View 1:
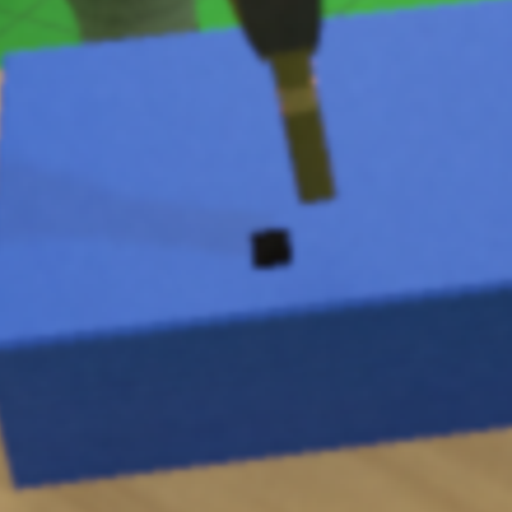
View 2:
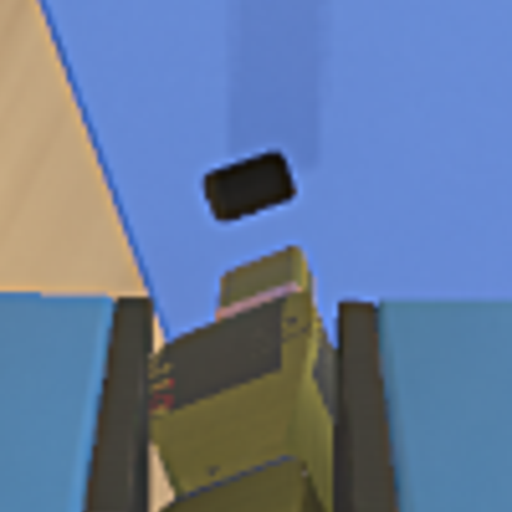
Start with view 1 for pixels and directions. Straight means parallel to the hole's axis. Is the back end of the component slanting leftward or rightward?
It slants leftward.
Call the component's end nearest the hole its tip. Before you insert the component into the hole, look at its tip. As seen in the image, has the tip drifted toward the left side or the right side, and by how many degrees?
The right side, 3 degrees
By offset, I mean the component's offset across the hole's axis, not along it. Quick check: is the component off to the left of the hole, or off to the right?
It's off to the right.
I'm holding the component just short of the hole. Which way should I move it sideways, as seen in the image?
Left.
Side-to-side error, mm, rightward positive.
5 mm
